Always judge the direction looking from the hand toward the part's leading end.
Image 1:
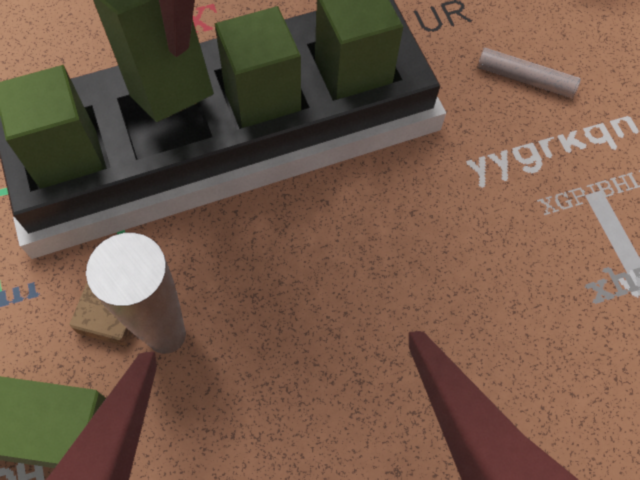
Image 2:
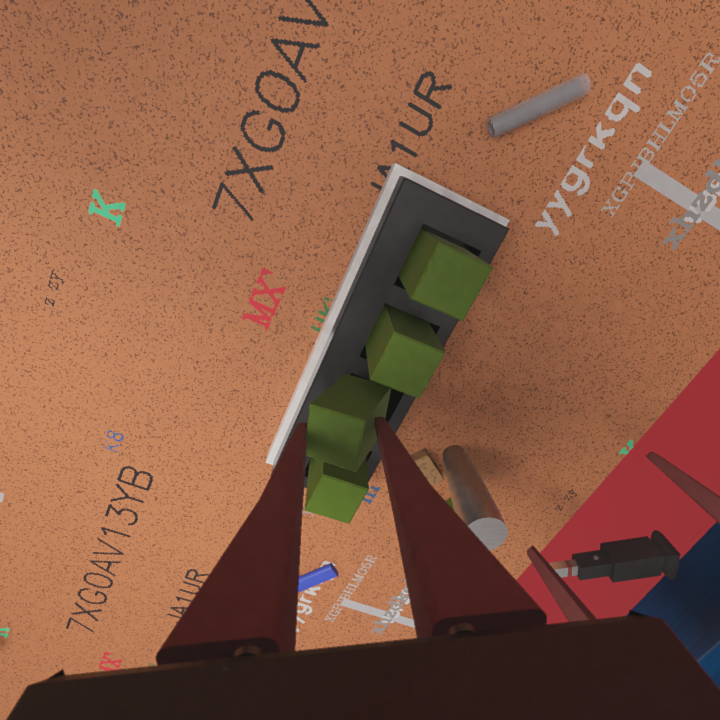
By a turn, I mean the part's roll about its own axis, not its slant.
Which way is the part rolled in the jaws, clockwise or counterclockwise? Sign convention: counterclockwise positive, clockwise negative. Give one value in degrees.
-13
